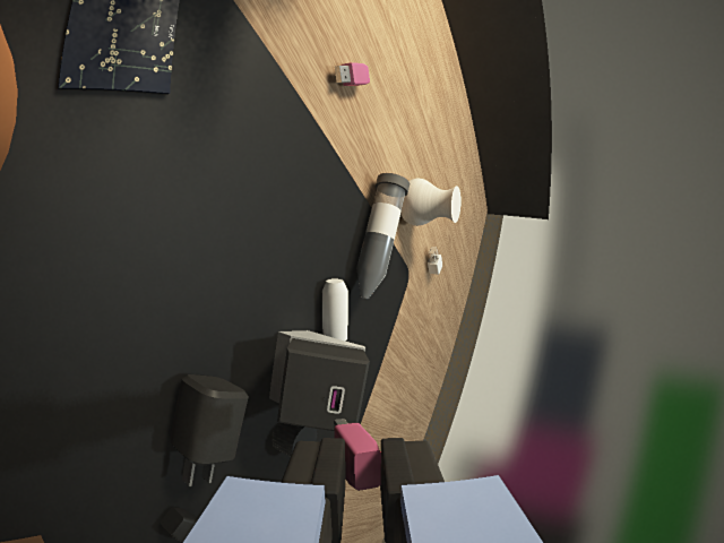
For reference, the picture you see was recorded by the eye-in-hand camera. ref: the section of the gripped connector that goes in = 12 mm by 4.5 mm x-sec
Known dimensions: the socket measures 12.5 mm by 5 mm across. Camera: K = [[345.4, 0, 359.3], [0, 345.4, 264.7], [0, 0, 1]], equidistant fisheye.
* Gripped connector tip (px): (339, 432)
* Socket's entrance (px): (335, 400)
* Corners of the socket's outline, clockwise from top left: (332, 388), (342, 389), (338, 411), (329, 410)
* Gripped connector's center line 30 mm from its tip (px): (362, 463)
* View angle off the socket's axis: 20°
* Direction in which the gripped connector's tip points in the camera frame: [-0.30, 0.10, 0.95]
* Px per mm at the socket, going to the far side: 1.8
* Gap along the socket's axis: 37.2 mm
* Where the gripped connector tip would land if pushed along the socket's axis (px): (336, 401)

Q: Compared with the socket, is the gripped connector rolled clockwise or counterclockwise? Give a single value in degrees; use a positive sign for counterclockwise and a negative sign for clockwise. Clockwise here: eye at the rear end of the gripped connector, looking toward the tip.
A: 10

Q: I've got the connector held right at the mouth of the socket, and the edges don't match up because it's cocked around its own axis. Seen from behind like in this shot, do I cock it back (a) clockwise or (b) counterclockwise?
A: a

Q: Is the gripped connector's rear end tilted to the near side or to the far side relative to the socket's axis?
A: Near side

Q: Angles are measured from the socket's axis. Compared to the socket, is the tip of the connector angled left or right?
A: Left.

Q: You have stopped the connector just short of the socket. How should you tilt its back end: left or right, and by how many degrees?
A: Left, 12°
